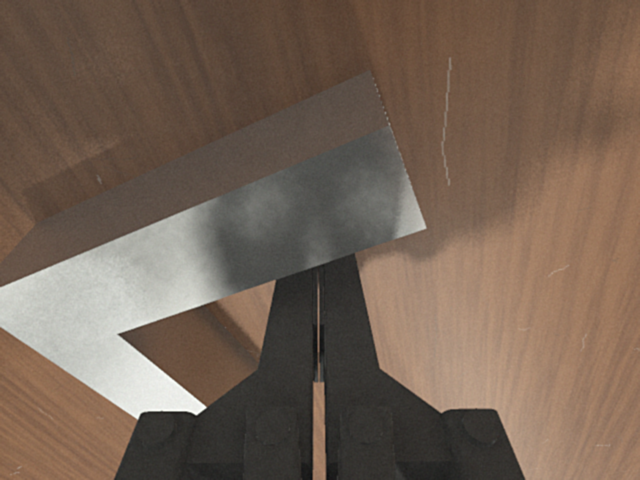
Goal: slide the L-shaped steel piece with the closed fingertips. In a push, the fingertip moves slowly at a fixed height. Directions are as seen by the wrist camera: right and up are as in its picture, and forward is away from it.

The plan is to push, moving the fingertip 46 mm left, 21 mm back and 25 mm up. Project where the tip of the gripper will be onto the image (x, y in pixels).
[54, 145]

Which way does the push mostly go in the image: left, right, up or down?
left

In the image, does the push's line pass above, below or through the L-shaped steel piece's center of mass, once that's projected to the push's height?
Above it

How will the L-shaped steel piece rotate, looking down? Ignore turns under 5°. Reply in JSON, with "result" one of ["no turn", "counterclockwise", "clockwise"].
{"result": "counterclockwise"}
